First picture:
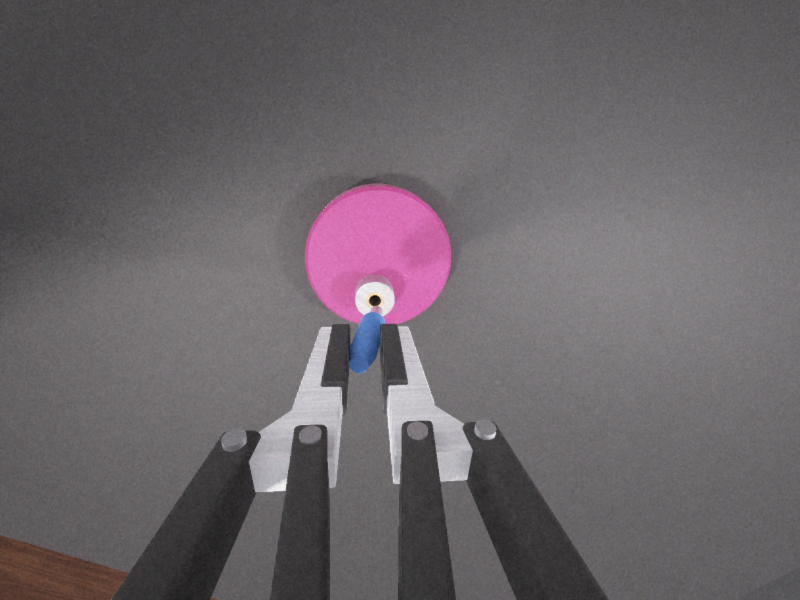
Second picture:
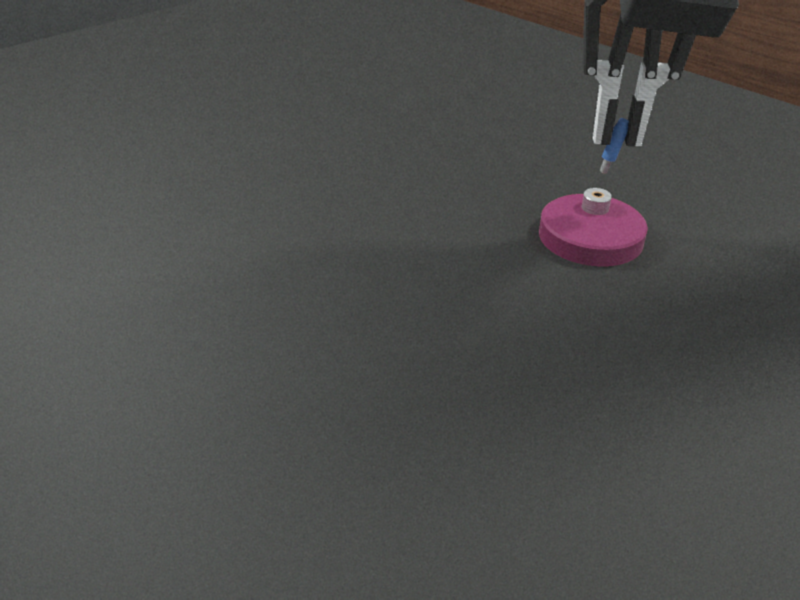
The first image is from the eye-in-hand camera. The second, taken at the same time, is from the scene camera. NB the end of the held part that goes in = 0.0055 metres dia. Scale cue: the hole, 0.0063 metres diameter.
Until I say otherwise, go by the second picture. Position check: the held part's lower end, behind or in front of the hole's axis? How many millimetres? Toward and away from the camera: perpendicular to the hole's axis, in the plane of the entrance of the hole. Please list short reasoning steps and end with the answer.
The second picture: leading end at (603, 172), hole at (597, 194)
The first picture: leading end at (377, 310), hole at (374, 300)
Let g be the gap along the axis, d the offset away from the second picture's camera, and s the offset to the right in the second picture
s ≈ 0.7 mm
In the second picture it looks 15.9 mm out along the axis: 0.88 g + 0.48 d = 15.9
In the first picture it looks 4.3 mm out along the axis: 0.42 g + 0.87 d - 0.25 s = 4.3
Solving: g = 20.7 mm, d = -4.9 mm
=> 4.9 mm in front
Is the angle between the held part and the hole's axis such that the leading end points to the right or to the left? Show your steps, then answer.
Leading end at (603, 172)
30 mm back along its center line: (618, 133)
If it were straight, that would be at (611, 132)
The difference has a component of 8.0 px to the right
At about 1.52 px/mm, that's 8.0 / 1.52 = 5.3 mm
Its back end leans asin(5.3 / 30) = 10° that way, so its leading end points to the left
=> Left
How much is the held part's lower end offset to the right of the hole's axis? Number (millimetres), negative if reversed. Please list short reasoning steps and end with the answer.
Leading end at (603, 172), hole at (597, 194)
Gap along the axis ≈ 20.6 mm
Pushed straight in, it lands at (598, 197)
Its miss has a component of 1.0 px to the right
Scale that way ≈ 1.44 px/mm
Offset = 1.0 / 1.44 = 0.7 mm
=> 0.7
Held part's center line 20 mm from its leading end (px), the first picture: (369, 334)
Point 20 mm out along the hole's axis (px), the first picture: (376, 319)
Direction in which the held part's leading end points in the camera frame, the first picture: [0.08, -0.41, 0.91]
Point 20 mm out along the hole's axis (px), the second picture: (602, 169)
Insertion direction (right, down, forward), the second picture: [-0.03, 0.80, 0.60]
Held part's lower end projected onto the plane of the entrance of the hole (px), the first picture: (375, 291)
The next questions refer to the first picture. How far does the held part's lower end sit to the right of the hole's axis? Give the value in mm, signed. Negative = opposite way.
0.7
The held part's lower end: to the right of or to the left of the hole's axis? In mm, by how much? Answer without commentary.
0.7 mm right
